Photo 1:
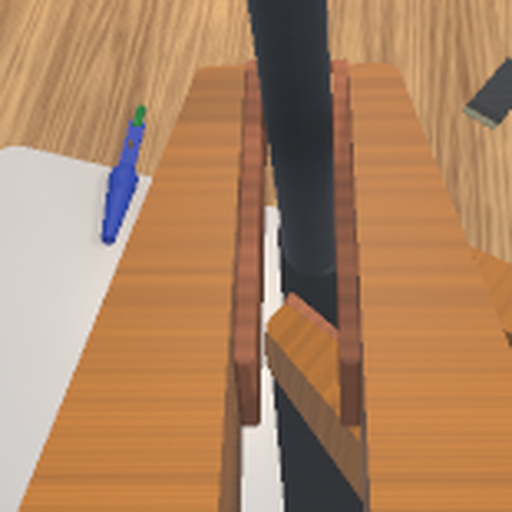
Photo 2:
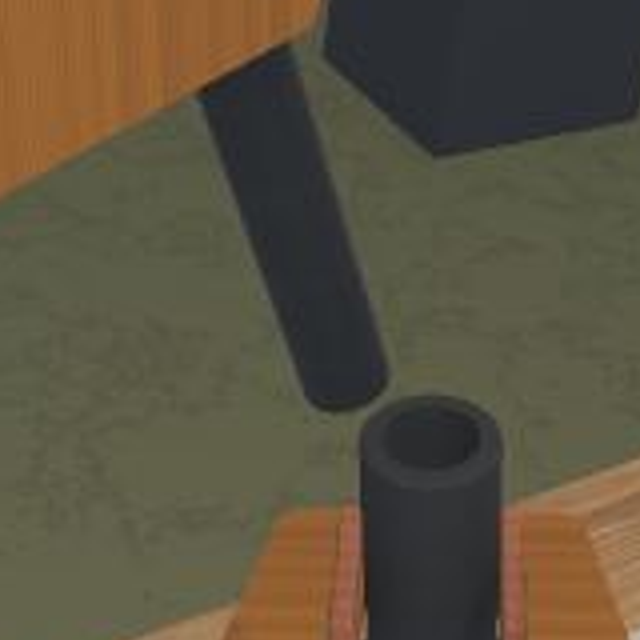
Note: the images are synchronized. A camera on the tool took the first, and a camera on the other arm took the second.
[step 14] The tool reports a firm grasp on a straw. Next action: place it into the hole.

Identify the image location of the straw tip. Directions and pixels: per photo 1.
(310, 247)
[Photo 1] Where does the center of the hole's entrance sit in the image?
(319, 233)
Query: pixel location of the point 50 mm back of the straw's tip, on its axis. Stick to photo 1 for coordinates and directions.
(298, 120)
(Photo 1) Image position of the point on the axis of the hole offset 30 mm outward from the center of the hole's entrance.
(316, 124)
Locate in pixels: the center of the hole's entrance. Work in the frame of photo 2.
(430, 436)
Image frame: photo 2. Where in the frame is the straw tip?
(346, 379)
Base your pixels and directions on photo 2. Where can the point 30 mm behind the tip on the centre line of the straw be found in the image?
(261, 121)
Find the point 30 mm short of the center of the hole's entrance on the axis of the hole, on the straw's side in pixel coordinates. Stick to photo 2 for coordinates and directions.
(428, 172)
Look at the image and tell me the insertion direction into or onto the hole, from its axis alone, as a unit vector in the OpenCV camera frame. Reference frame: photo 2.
[0.01, 0.85, 0.52]
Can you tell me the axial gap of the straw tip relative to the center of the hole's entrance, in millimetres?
10.5 mm
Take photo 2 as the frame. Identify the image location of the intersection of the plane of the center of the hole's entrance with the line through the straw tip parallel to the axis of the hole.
(350, 466)
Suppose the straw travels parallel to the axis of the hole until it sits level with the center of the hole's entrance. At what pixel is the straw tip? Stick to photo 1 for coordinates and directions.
(312, 282)
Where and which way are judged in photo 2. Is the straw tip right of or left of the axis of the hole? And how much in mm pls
Left, 7.9 mm
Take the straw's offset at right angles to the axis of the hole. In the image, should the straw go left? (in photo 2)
No
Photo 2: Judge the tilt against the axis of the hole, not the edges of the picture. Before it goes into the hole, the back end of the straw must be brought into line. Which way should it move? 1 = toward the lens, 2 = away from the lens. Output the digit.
2
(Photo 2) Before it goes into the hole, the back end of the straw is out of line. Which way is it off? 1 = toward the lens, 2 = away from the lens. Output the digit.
1
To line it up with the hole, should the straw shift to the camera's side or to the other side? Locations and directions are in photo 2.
the other side
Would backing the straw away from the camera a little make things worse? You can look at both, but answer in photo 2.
No
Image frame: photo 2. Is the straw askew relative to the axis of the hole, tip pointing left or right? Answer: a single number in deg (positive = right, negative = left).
11
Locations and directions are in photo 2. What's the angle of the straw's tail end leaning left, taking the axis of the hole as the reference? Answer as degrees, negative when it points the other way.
11
